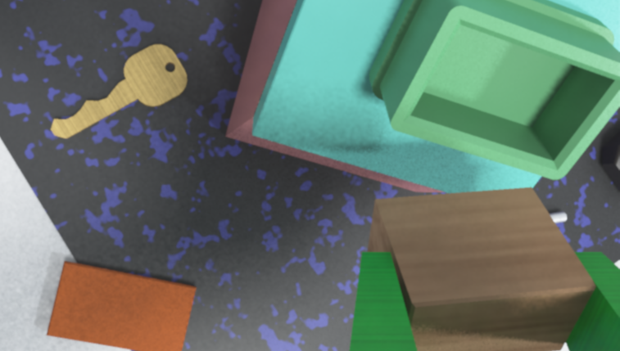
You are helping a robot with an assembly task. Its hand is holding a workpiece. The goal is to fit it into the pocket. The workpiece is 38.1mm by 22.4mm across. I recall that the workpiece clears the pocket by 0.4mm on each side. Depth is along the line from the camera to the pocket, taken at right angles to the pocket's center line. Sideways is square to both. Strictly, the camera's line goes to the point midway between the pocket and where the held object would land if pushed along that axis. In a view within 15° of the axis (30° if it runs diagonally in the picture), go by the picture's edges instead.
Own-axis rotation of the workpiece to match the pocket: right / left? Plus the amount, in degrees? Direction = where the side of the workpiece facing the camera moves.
Right, 19°

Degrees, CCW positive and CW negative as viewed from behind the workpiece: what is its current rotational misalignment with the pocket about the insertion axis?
19°

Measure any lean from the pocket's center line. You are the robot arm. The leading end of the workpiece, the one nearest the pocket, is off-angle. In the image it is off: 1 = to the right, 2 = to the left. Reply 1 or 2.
2

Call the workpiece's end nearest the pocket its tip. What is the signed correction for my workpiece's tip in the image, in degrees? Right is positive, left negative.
4°

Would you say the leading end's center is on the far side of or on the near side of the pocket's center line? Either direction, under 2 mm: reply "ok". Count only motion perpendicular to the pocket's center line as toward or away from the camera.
Far side

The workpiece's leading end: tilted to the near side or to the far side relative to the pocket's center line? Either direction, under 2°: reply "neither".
Near side

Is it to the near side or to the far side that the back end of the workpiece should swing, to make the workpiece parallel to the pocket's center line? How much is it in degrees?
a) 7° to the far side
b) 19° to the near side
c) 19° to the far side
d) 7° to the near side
d

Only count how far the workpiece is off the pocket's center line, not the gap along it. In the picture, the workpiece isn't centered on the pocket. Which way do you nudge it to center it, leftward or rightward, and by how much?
Rightward, 26 mm

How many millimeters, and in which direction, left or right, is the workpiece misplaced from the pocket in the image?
26 mm, left

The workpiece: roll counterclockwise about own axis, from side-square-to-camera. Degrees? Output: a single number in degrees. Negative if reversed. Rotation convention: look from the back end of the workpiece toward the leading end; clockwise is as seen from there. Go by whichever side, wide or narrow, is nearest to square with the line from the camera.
-27
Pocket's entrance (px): (512, 101)
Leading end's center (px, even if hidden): (444, 224)
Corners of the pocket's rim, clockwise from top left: (462, 27), (618, 83), (555, 164), (411, 118)
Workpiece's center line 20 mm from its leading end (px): (473, 287)
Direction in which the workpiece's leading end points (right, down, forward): [-0.12, -0.66, 0.75]
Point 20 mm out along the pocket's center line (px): (543, 150)
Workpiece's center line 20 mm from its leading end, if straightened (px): (464, 283)
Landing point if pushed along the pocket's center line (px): (439, 209)
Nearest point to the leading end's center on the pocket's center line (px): (521, 114)
